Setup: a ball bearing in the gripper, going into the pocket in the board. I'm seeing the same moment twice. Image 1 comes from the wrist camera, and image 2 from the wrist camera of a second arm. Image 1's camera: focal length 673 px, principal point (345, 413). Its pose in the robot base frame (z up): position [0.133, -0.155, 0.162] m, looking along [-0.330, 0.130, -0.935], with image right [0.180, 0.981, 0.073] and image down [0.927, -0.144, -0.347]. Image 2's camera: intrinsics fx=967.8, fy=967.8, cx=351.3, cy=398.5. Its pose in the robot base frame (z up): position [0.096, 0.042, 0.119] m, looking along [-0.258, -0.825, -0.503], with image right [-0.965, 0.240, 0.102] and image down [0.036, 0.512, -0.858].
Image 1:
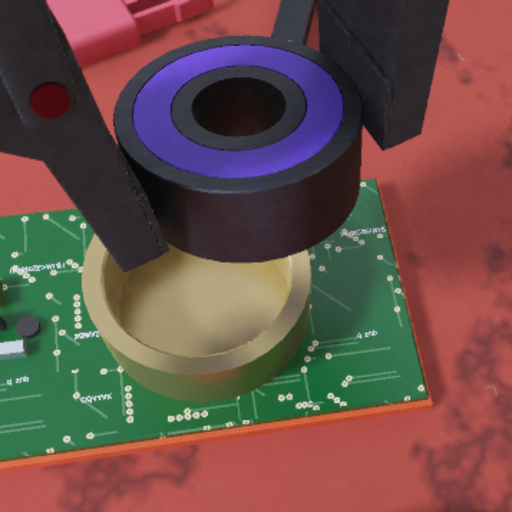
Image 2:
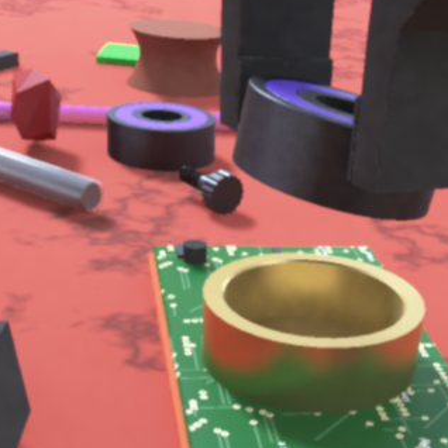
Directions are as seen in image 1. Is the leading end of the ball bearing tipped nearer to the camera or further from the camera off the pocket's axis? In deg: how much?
11° nearer

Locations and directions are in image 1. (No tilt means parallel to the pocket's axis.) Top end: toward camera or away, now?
away
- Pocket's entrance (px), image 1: (198, 271)
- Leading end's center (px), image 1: (249, 180)
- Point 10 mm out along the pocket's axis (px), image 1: (192, 246)
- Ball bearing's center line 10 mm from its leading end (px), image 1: (242, 134)
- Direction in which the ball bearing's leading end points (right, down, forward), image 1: [-0.01, 0.51, 0.86]
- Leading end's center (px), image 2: (331, 182)
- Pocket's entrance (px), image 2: (314, 295)
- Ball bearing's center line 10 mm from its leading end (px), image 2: (344, 135)
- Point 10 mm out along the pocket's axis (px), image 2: (318, 256)
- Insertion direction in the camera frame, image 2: [-0.10, 0.86, 0.50]
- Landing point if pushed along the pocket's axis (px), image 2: (318, 321)
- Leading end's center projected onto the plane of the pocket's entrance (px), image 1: (257, 272)

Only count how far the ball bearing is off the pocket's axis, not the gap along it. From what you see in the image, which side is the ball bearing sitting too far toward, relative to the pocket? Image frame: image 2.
The right

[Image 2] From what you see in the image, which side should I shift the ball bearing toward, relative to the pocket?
The left
